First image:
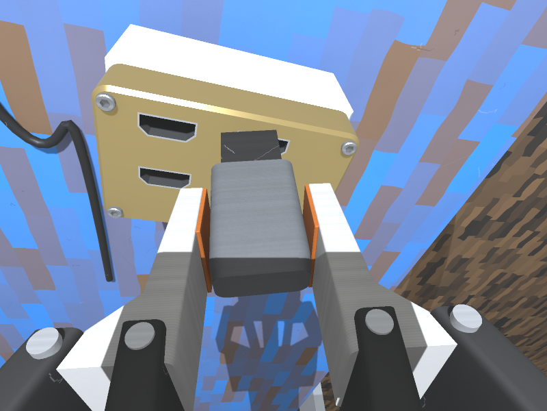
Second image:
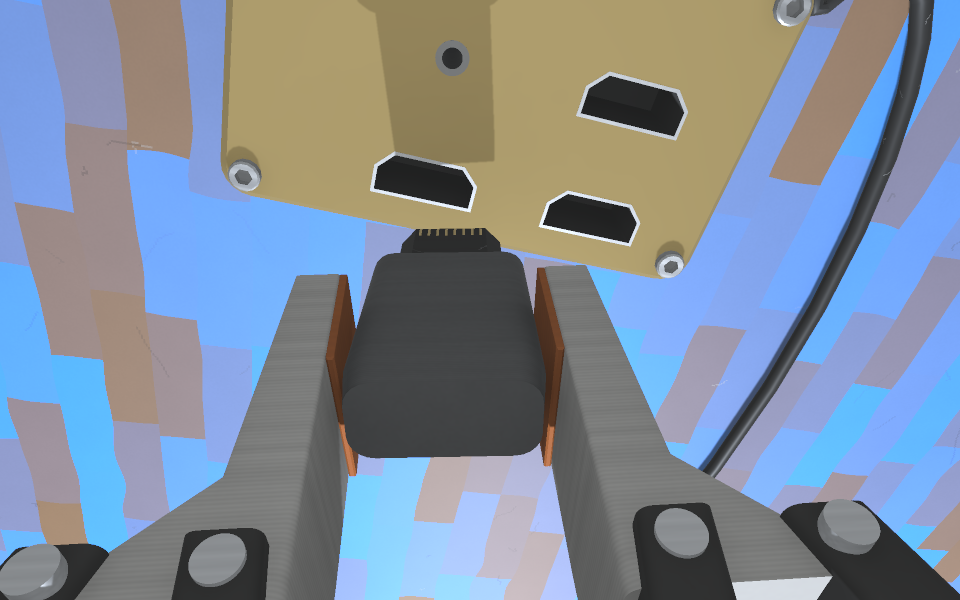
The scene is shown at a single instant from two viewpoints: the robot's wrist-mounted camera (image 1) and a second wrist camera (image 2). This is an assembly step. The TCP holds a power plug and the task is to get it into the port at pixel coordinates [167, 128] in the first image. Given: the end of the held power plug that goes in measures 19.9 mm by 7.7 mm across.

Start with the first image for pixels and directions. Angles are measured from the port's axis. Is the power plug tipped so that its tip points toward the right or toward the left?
Its tip points toward the left.

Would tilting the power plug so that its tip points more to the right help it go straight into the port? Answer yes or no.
yes

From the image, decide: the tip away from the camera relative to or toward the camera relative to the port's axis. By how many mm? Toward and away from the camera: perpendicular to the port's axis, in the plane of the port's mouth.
Toward, 7.6 mm

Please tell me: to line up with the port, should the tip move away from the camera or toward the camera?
Away

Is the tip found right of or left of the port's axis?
Right

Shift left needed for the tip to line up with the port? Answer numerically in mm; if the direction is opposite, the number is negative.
30.2

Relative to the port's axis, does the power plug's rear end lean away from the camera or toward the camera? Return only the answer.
Away

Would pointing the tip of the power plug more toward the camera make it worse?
Yes

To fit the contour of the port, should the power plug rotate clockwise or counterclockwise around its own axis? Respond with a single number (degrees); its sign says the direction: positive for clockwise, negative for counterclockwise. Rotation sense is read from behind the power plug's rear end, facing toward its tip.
14

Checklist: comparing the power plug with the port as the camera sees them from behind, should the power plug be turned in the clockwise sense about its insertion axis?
Yes

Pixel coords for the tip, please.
[249, 139]

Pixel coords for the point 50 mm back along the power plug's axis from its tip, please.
[259, 256]

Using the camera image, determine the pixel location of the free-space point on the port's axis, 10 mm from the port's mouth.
[163, 143]

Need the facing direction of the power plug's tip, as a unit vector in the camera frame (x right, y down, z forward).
[-0.11, -0.76, 0.64]

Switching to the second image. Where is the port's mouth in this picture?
[592, 217]

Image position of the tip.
[451, 245]

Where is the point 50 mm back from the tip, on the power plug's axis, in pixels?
[445, 383]

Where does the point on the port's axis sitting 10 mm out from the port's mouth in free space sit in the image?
[601, 238]

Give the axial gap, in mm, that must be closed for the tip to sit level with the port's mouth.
10.6 mm

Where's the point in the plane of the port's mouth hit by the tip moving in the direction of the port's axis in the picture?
[450, 223]

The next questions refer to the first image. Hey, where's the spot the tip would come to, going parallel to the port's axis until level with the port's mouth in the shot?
[248, 124]
